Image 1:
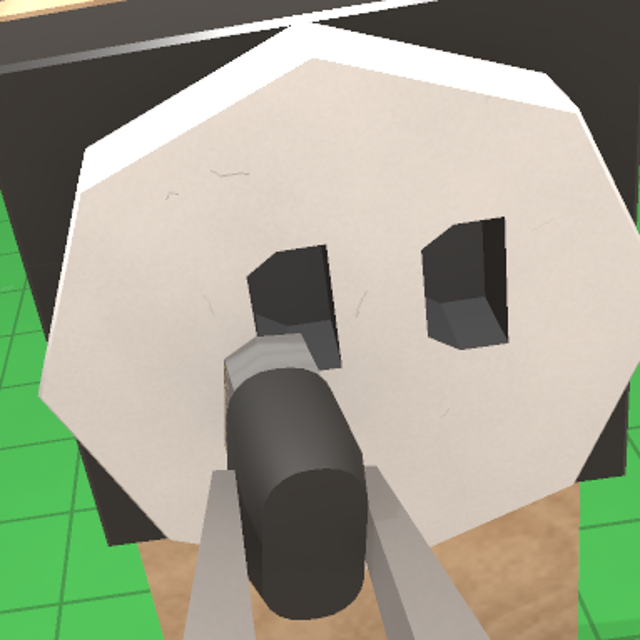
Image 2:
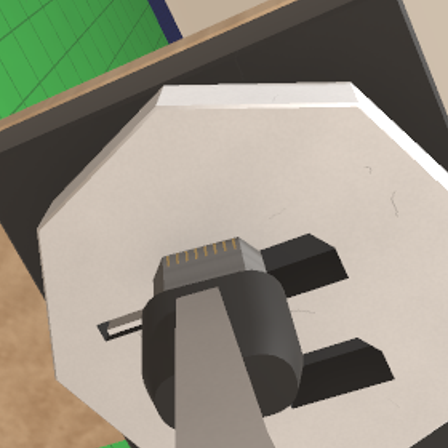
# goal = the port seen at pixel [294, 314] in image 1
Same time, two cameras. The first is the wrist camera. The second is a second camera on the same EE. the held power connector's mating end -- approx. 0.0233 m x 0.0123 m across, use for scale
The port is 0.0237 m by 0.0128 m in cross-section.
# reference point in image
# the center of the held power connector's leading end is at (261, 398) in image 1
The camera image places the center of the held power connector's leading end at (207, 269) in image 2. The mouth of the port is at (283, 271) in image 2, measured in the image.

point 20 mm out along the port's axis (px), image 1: (309, 396)
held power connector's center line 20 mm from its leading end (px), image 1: (289, 475)
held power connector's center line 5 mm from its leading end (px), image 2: (209, 284)
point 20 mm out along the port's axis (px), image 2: (287, 328)
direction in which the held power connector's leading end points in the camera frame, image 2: [-0.01, -0.40, 0.92]
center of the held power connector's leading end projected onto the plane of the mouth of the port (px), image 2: (208, 264)
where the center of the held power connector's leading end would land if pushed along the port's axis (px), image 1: (260, 390)
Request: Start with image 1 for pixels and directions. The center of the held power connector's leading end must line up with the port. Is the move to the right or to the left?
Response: right
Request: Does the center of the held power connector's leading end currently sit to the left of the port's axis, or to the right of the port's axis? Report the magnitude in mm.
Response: 7 mm left
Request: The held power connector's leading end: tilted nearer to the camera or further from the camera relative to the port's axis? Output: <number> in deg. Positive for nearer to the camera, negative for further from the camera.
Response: -6
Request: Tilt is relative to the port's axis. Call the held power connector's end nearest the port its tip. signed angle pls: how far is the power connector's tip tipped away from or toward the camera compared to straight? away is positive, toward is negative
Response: +6°
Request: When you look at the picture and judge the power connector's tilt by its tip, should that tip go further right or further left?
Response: The tip should go further right.
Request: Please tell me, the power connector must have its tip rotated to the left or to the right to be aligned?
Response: To the right.
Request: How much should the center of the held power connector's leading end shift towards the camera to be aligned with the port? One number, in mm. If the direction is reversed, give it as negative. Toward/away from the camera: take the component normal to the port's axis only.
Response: 14
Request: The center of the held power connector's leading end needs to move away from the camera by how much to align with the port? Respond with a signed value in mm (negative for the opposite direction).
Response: -14
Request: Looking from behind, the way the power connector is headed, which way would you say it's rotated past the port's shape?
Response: Clockwise.
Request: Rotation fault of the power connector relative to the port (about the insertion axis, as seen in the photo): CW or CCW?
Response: CW
